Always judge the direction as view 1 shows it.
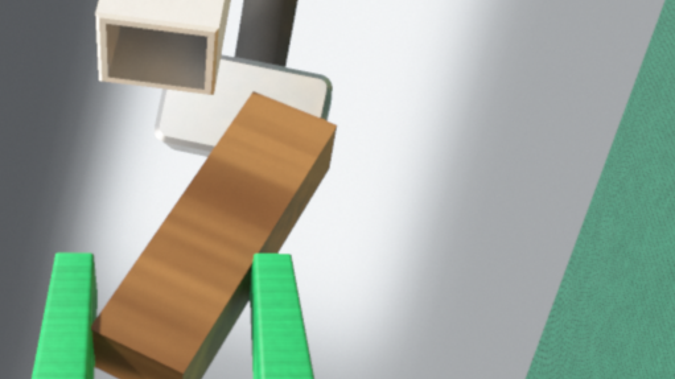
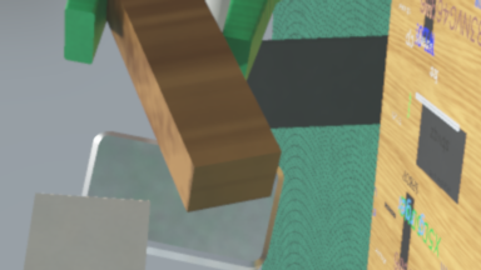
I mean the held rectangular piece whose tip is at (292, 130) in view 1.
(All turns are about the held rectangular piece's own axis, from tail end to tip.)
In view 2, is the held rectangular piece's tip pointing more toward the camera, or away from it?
Toward
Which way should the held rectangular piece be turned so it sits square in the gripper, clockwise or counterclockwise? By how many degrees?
0°
